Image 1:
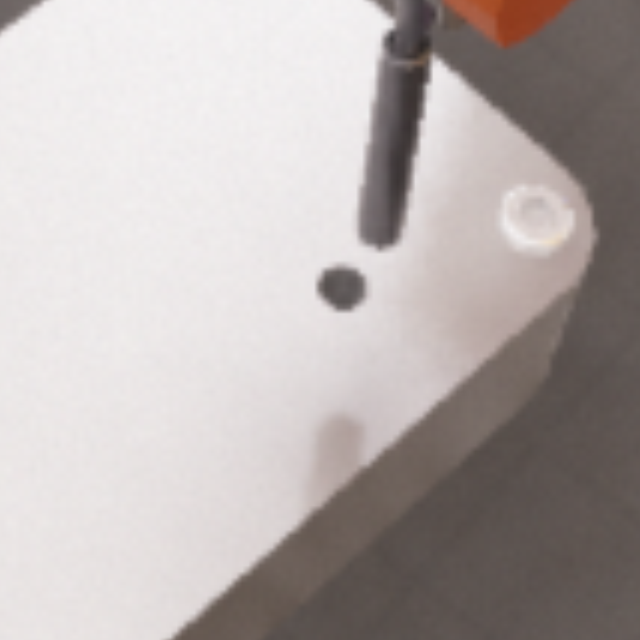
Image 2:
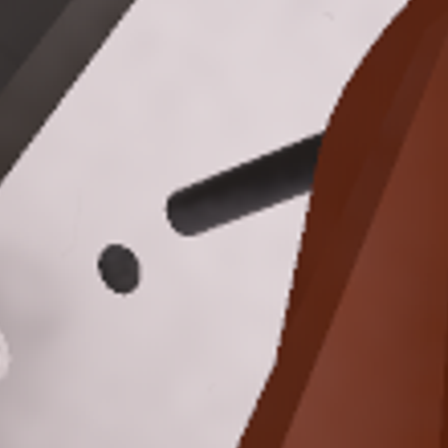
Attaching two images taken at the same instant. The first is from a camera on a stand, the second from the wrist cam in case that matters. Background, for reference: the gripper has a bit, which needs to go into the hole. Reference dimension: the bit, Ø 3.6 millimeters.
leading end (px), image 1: (379, 231)
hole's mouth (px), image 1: (342, 287)
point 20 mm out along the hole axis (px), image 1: (377, 142)
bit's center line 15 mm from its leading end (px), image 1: (397, 109)
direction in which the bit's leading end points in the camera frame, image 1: [-0.04, 0.57, 0.82]
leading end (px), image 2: (182, 214)
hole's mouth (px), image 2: (119, 269)
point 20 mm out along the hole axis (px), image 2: (281, 193)
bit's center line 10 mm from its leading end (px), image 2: (272, 178)
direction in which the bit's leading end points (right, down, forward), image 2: [-0.73, 0.32, 0.61]
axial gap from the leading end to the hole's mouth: 10.4 mm
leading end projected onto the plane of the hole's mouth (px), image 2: (102, 252)
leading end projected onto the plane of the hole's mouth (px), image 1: (361, 303)
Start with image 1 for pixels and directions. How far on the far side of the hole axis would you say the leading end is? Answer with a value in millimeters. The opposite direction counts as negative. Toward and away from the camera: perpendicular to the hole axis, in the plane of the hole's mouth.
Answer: -1.0
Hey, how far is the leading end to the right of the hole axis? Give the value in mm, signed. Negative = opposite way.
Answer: 1.6
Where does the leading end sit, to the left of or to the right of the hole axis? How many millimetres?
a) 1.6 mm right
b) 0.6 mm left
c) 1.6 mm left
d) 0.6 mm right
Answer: a
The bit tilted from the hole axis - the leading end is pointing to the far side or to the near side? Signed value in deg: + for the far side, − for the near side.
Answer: -1
